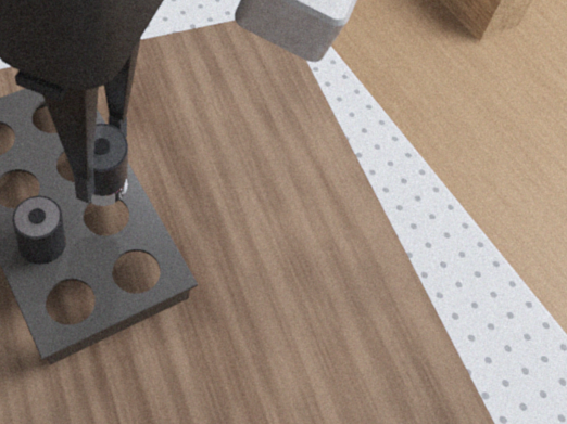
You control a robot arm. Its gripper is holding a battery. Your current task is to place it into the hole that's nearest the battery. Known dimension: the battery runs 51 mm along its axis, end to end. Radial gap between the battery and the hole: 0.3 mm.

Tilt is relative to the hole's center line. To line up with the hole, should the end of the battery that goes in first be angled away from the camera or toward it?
toward
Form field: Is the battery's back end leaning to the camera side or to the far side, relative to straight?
The back end leans 10° to the camera side.
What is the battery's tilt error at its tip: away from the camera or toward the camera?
The tip is off by 10° away from the camera.
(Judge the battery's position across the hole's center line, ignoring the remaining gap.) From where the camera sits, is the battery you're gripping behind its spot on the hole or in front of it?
Behind
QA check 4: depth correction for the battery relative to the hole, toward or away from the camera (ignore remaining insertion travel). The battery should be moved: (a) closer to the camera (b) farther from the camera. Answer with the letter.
a
